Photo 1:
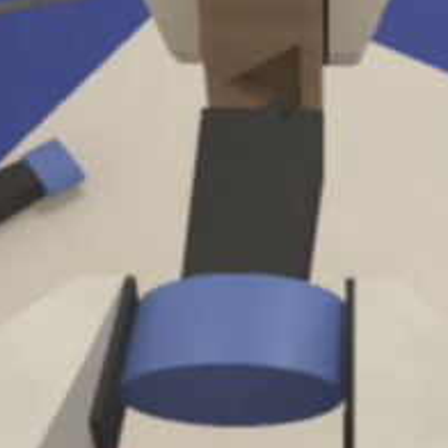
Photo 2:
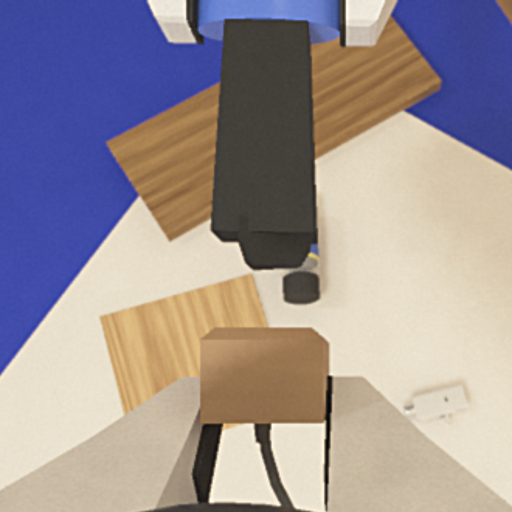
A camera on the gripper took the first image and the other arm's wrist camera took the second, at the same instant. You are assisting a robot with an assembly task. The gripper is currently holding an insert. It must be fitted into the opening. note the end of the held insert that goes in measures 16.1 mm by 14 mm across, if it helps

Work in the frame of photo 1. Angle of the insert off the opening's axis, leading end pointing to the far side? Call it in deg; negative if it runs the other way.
-1
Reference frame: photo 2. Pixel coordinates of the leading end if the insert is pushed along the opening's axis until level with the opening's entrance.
[266, 330]
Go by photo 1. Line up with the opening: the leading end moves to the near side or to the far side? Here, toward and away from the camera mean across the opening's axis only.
Near side
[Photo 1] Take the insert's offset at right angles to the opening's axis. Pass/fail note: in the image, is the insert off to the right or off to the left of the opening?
Off to the left
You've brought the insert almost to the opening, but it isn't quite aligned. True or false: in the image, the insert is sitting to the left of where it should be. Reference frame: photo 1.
True
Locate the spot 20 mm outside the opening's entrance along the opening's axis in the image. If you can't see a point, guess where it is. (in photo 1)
[269, 140]
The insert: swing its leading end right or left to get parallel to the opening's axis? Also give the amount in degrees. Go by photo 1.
1 deg left
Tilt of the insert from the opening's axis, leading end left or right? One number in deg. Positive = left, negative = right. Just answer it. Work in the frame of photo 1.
-1
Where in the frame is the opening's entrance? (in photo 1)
[275, 83]
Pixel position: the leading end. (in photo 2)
[266, 267]
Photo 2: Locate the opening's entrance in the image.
[262, 330]
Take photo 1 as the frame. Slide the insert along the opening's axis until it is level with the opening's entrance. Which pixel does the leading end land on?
[270, 86]
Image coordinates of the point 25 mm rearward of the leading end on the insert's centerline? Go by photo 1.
[256, 206]
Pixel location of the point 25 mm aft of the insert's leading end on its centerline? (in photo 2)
[267, 148]
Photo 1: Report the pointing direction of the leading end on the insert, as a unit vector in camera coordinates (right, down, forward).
[-0.02, -0.66, 0.75]
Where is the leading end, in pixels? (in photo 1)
[267, 123]
